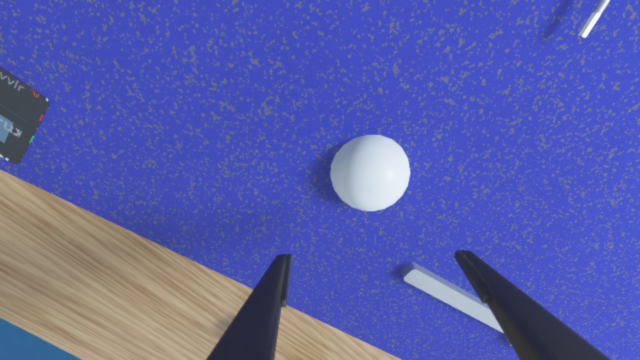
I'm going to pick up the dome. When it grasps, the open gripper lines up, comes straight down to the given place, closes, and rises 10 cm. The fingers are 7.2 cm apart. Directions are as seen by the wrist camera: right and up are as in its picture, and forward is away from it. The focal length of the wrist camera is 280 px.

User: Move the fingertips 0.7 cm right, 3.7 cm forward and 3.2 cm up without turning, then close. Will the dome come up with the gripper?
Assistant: No.

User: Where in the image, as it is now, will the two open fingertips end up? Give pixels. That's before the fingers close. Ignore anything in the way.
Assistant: (310, 184) and (435, 181)

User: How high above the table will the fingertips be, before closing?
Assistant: 1.5 cm
